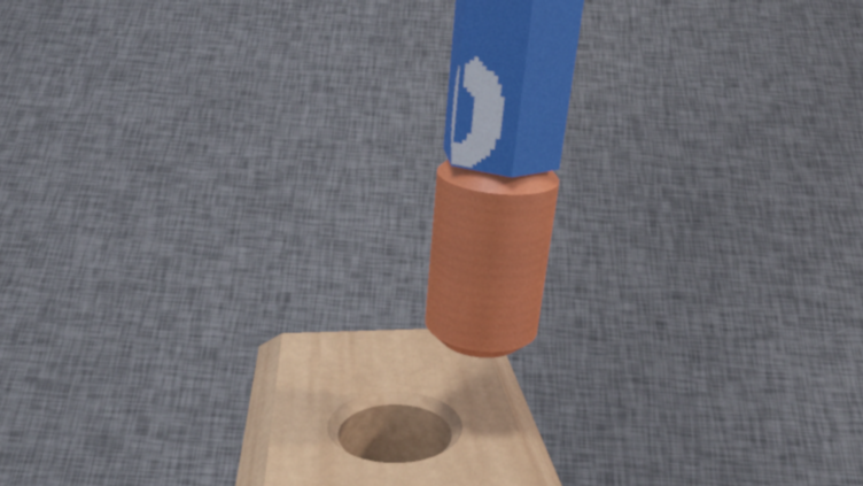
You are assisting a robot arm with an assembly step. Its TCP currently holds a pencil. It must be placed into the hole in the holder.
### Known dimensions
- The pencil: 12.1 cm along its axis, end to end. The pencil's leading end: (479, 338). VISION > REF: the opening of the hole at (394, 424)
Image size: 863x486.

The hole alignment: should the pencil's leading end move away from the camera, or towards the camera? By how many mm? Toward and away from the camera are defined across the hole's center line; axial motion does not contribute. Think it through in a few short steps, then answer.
Leading end at (479, 338), hole at (394, 424)
Gap along the axis ≈ 6.9 mm
Pushed straight in, it lands at (475, 428)
Its miss has a component of 1.0 px towards the camera
Scale that way ≈ 7.7 px/mm
Offset = 1.0 / 7.7 = 0.1 mm
Answer: 0.1 mm away
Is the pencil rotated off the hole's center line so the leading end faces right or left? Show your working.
Leading end at (479, 338)
20 mm back along its center line: (515, 17)
If it were straight, that would be at (493, 15)
The difference has a component of 21.1 px right
At about 18.11 px/mm, that's 21.1 / 18.11 = 1.2 mm
Its rear end leans asin(1.2 / 20) = 3° that way, so its leading end points left
Answer: left
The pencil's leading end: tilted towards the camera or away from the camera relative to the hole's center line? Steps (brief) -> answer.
If it were straight, the pencil would be seen about 64° from end-on
It's seen about 62° from end-on
Its rear end leans 64 - 62 = 2° towards the camera, so its leading end points away from the camera
Answer: away
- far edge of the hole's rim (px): (397, 396)
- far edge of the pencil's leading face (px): (478, 320)
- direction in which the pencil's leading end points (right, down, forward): [-0.06, 0.90, 0.44]
